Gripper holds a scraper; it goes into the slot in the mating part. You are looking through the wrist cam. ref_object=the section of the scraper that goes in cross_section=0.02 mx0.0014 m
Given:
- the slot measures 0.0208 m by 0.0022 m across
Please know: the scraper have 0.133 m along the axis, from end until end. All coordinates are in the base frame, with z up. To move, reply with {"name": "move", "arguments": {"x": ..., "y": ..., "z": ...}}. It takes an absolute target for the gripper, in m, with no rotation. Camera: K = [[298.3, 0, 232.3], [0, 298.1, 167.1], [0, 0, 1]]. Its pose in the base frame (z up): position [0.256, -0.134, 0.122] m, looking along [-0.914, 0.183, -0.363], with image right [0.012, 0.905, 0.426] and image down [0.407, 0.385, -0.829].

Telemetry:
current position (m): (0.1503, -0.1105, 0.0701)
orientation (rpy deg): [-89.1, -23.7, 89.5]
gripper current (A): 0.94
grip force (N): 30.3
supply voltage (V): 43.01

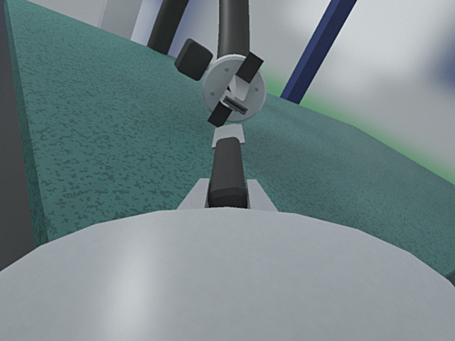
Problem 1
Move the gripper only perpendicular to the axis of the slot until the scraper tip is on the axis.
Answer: {"name": "move", "arguments": {"x": 0.1503, "y": -0.1046, "z": 0.0734}}

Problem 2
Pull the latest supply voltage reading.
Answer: 43.01 V
